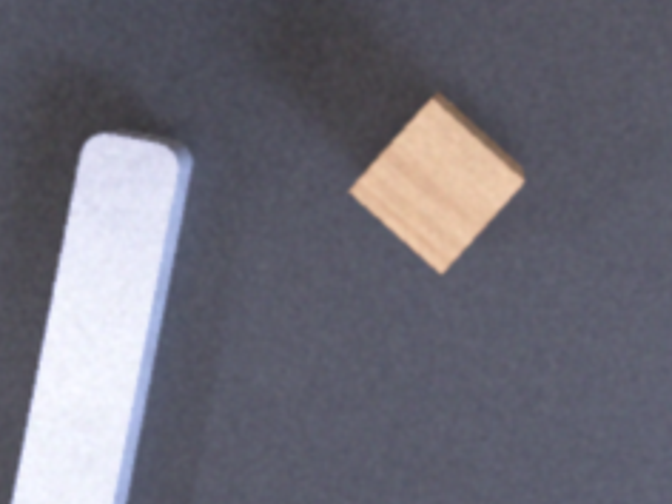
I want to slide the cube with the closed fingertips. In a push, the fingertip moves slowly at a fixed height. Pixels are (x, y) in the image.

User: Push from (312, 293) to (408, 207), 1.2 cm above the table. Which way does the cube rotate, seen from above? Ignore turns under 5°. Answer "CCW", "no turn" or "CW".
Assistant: no turn
